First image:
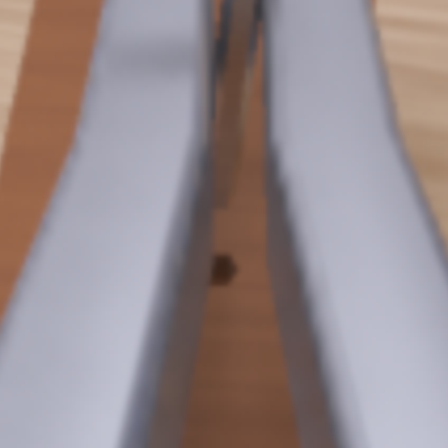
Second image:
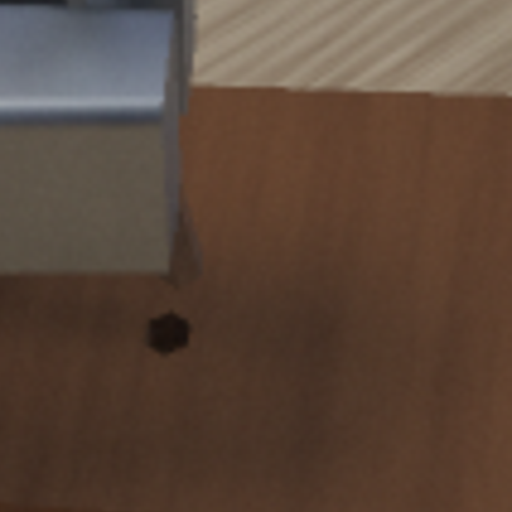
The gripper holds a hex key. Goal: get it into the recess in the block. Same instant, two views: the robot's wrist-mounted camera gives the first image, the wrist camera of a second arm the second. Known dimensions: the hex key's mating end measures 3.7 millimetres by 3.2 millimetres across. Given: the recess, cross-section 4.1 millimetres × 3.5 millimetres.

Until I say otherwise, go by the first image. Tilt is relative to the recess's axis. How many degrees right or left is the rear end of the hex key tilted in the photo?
5.3° right.
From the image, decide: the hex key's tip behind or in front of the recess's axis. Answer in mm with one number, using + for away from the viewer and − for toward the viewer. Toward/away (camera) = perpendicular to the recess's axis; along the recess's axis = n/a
+2.3
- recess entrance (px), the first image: [218, 269]
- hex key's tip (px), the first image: [217, 195]
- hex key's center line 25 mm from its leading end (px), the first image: [238, 29]
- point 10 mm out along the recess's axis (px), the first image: [216, 210]
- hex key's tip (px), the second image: [181, 269]
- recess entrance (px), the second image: [167, 333]
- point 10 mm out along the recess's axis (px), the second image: [148, 261]
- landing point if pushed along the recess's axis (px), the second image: [196, 334]
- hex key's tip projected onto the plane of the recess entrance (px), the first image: [219, 248]
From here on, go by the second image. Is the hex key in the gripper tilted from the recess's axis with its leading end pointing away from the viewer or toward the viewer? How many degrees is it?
Hard to tell from this view: somewhere between 4.0 degrees toward and 40.0 degrees away. I'd look again from closer, or from another side.
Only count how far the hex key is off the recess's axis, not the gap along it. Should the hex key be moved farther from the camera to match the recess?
Yes
